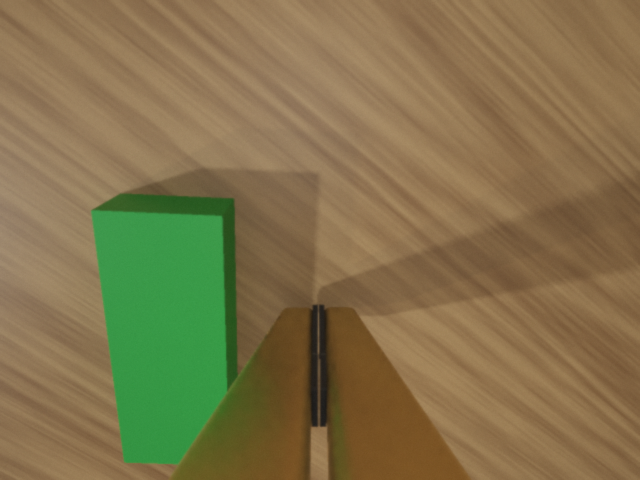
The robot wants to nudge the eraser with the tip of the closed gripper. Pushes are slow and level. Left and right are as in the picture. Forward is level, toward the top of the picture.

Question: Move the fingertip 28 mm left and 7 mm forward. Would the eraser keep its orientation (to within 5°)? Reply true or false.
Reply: false
